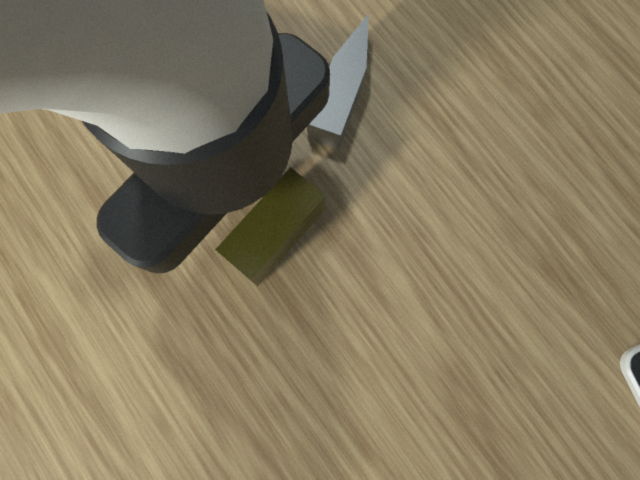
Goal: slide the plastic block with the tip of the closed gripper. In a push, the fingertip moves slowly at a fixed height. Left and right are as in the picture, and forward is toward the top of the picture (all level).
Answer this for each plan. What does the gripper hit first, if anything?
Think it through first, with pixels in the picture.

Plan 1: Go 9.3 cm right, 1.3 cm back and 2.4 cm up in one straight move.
Path of the gripper's tip: [241, 190] to [397, 200]
Height above the table: 1.4 cm to 3.8 cm
After 1.2 cm, a finger hits the plastic block at [267, 201].
Answer: The plastic block
